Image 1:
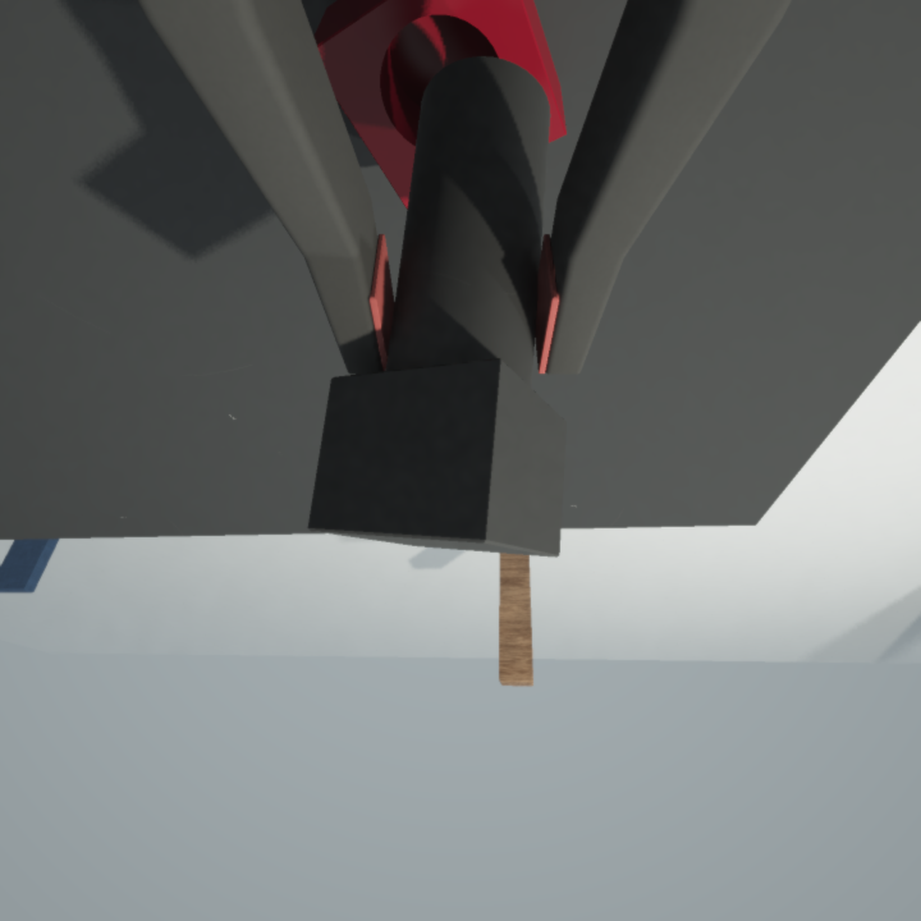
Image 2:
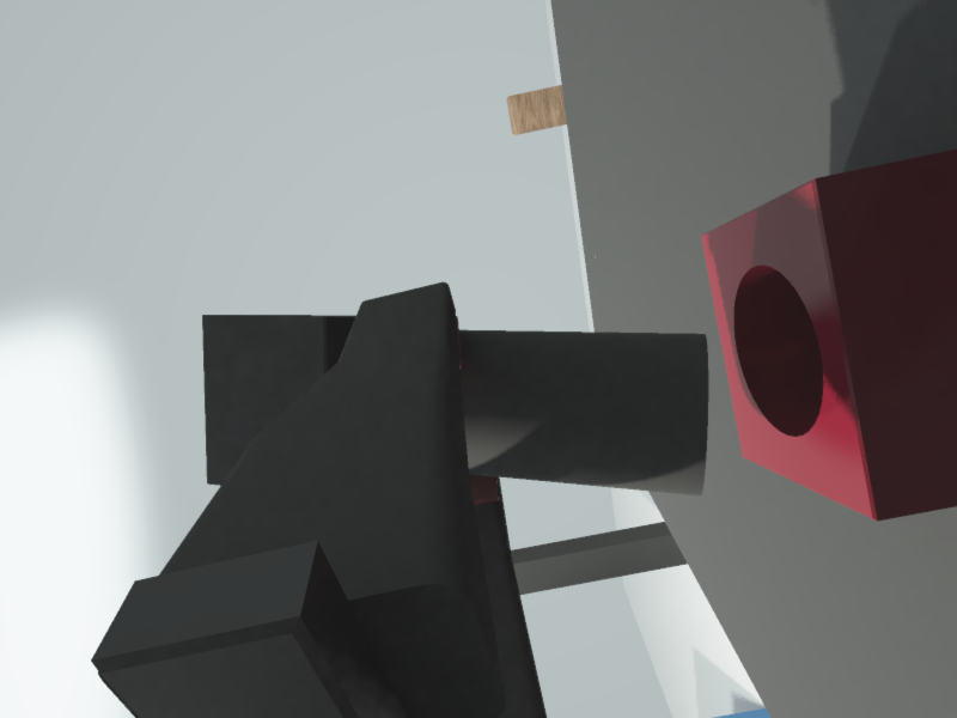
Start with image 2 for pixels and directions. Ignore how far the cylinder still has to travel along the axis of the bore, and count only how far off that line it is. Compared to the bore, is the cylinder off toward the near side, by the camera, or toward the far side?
Toward the far side, 6.5 mm.
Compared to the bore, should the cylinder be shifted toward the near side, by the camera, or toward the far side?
Toward the near side, 6.5 mm.
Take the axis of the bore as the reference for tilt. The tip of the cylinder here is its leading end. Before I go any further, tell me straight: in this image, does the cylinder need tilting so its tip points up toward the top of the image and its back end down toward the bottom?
Yes
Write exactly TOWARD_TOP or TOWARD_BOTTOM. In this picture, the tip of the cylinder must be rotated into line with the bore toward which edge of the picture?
TOWARD_TOP
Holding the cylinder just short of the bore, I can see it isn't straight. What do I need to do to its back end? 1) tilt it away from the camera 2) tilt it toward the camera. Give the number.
2
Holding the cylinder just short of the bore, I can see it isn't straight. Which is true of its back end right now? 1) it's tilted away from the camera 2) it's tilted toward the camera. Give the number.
1
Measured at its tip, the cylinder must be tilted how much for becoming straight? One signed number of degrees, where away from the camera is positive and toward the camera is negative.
+14°
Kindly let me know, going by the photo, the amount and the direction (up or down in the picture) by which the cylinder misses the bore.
Down, 9.2 mm
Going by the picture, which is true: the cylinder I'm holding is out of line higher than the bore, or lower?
lower
